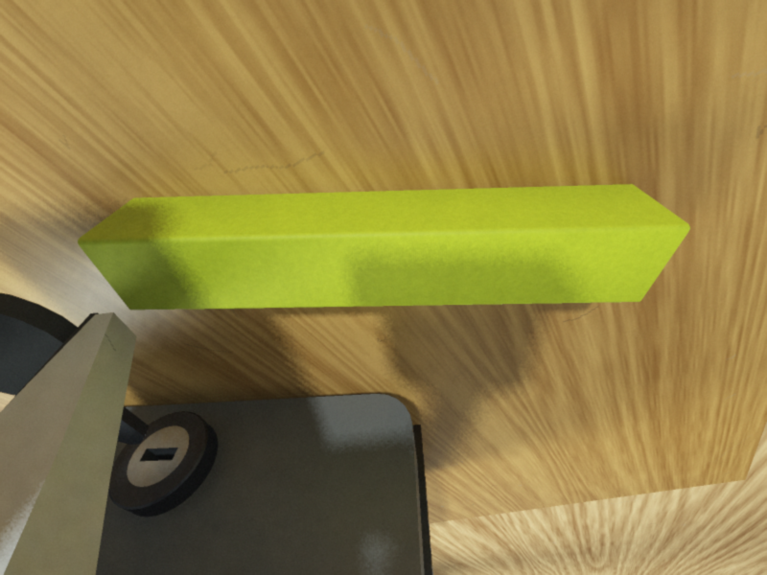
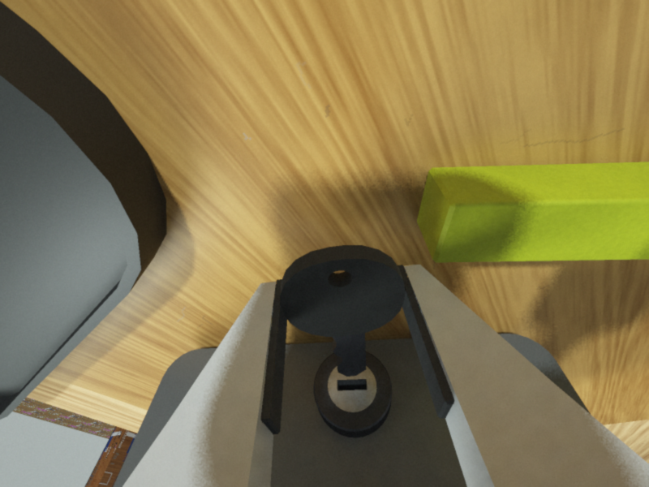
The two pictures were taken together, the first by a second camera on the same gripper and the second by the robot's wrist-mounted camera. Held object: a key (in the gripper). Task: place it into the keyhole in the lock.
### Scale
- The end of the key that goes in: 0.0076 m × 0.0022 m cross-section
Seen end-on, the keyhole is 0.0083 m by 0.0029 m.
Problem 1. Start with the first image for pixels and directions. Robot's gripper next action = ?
Roll the key 3.5 deg clockwise, as seen from its rear end. Then slide it straight in.
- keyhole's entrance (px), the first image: (159, 454)
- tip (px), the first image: (138, 439)
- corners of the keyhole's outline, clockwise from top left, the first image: (146, 448), (178, 447), (172, 460), (139, 461)
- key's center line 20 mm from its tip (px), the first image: (68, 390)
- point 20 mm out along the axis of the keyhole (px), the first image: (99, 413)
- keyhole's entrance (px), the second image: (351, 384)
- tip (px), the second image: (351, 371)
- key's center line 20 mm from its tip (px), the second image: (346, 330)
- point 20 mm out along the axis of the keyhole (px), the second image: (347, 349)
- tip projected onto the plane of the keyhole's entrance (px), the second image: (352, 384)
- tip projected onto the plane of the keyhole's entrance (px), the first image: (159, 454)
